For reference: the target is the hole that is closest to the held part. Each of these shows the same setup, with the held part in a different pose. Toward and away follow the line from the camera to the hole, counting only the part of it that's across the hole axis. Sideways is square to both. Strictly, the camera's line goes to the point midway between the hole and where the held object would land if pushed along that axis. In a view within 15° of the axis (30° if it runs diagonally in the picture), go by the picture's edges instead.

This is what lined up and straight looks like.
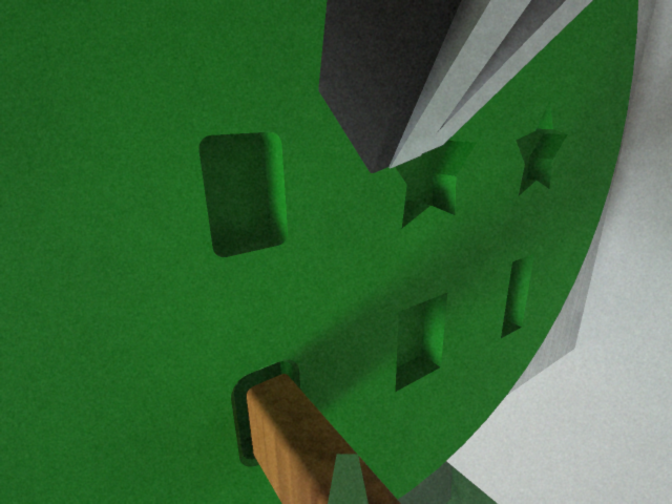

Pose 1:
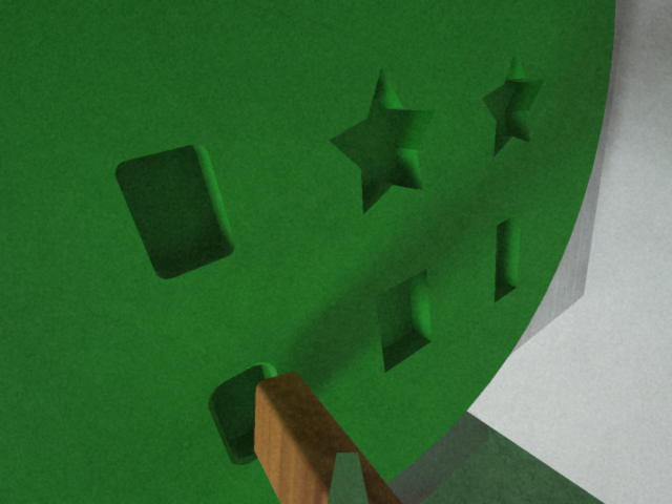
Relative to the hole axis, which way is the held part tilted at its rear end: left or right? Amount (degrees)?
3° left
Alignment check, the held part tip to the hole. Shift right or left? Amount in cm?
0.58 cm left
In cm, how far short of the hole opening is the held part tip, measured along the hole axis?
0.47 cm

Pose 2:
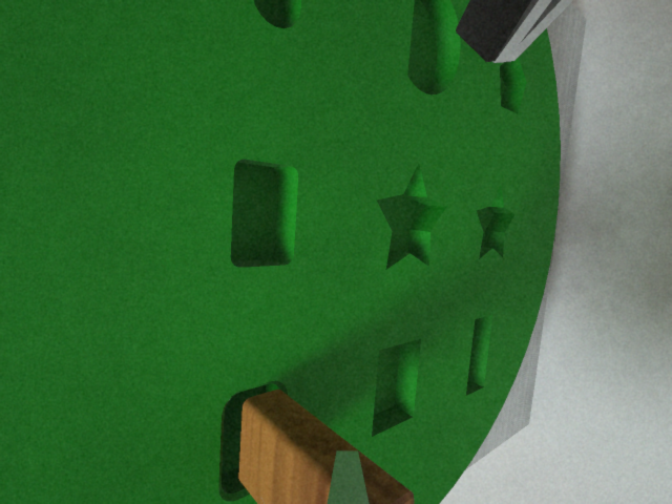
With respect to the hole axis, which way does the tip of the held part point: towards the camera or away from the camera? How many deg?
0°
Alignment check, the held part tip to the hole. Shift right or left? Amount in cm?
0.22 cm left
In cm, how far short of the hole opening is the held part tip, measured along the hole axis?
0.03 cm

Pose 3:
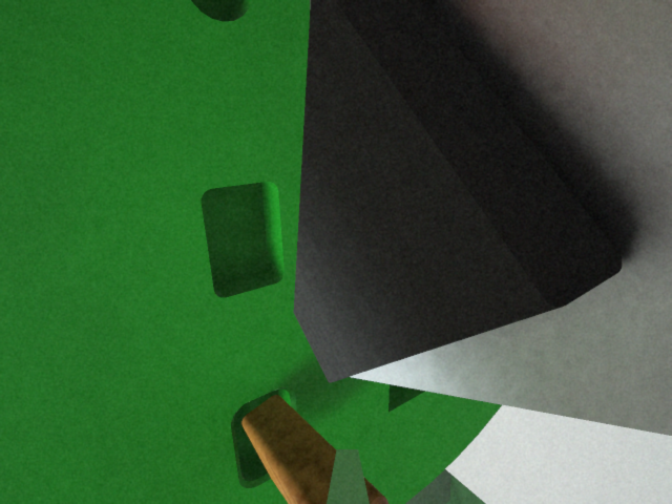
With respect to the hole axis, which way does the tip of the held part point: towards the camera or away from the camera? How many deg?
12° away
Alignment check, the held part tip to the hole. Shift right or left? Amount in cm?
0.21 cm left
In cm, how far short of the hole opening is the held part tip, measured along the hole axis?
0.40 cm

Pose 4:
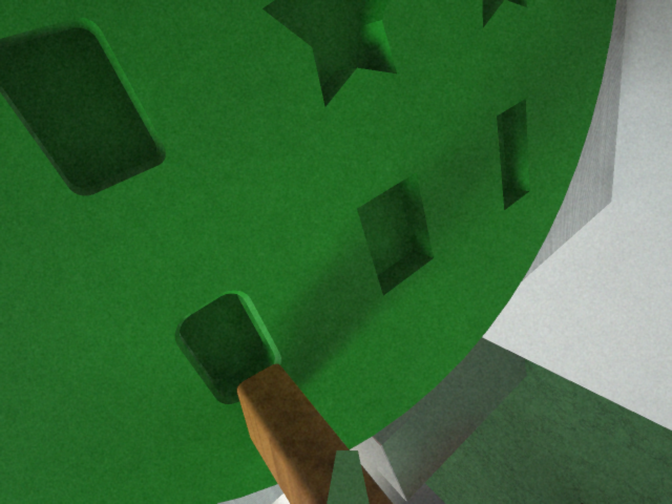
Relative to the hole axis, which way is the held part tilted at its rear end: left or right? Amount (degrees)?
0°
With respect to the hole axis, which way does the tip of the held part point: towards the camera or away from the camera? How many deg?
9° towards
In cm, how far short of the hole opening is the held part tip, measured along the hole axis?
0.50 cm

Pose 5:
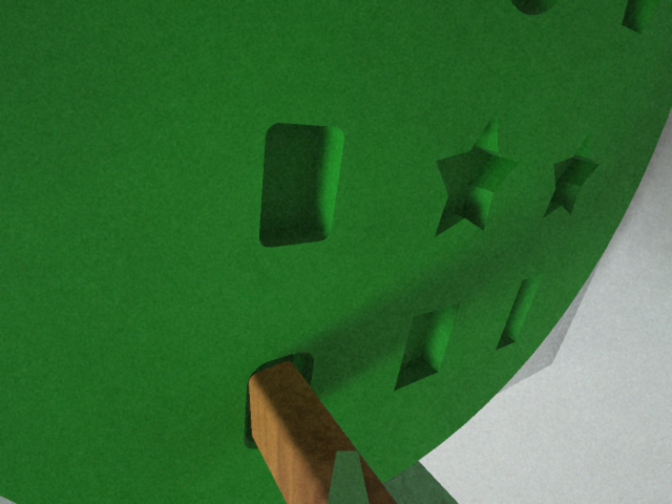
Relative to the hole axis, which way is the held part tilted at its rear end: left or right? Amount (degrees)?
0°
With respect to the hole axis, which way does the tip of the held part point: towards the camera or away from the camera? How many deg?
0°
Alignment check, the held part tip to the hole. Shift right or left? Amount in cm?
0.15 cm right
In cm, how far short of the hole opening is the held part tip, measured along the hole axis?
0.02 cm

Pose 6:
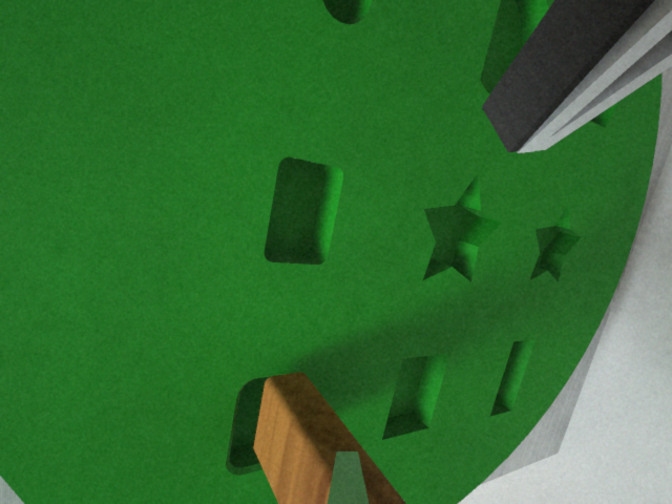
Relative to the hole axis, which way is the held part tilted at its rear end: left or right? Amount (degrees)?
1° left
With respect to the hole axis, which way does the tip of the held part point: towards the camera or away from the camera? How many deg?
1° towards
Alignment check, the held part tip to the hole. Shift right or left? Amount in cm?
0.54 cm left
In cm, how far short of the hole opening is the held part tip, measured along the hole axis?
0.25 cm

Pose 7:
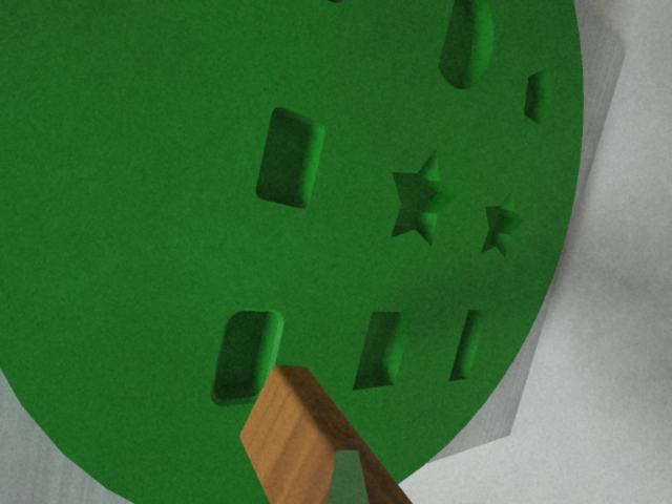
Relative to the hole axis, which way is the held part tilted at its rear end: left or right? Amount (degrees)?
7° left
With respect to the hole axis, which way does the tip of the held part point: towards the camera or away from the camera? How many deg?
7° towards
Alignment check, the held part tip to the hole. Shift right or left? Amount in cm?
0.30 cm right
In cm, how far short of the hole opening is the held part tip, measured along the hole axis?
1.93 cm
